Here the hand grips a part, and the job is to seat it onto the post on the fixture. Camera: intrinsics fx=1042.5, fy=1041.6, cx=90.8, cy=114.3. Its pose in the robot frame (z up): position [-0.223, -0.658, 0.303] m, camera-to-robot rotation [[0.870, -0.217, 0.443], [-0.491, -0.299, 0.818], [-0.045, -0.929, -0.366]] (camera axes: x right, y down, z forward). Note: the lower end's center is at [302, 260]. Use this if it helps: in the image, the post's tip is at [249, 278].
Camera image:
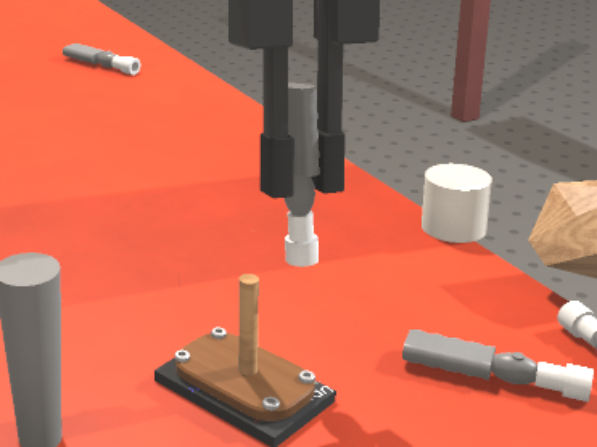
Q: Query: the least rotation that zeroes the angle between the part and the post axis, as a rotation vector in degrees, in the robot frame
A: [9, -2, 0]

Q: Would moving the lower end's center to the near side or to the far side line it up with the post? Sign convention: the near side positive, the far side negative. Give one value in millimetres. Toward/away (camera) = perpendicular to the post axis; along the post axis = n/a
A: 11.8

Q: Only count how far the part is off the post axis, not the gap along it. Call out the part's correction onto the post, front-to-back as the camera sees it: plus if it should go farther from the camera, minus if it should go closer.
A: -11.8 mm

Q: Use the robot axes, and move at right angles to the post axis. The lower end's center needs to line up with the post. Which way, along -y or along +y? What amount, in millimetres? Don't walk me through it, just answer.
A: 3.3 mm +y

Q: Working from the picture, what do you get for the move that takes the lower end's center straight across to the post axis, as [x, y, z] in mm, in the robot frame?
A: [-22.5, 3.3, 0.0]

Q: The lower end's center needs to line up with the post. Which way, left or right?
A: left

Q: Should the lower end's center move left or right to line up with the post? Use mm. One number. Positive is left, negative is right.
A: 19.5

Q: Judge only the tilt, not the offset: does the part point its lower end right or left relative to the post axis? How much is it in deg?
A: 4° right

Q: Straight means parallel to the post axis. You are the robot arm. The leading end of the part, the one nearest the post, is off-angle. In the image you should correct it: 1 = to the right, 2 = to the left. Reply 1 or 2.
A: 2

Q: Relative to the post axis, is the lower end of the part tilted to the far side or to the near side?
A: near side

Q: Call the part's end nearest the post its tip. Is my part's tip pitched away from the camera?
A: No.
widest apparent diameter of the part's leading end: 33 px
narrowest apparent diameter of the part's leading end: 12 px
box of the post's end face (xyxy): [239, 273, 258, 283]
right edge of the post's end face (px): [258, 279]
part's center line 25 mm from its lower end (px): [299, 197]
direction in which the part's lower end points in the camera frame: [0.09, 0.97, 0.22]
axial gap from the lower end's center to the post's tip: 2.0 mm
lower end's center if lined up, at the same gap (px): [249, 274]
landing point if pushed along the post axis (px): [302, 265]
